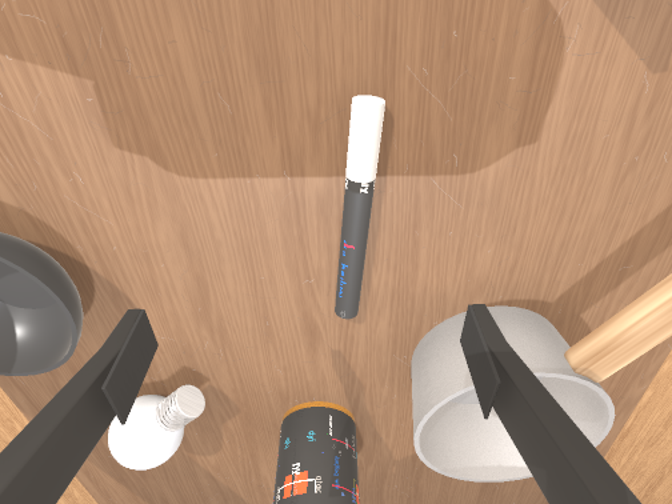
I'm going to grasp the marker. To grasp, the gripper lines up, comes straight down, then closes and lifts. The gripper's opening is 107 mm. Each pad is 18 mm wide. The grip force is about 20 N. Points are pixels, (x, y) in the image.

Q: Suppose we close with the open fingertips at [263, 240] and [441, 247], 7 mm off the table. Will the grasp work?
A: Yes
